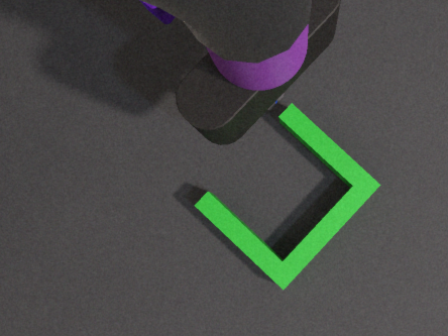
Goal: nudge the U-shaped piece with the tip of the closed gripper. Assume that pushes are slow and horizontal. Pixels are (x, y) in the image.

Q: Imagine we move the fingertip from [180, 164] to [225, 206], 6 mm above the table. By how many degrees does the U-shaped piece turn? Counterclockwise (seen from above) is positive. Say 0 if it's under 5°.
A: 9
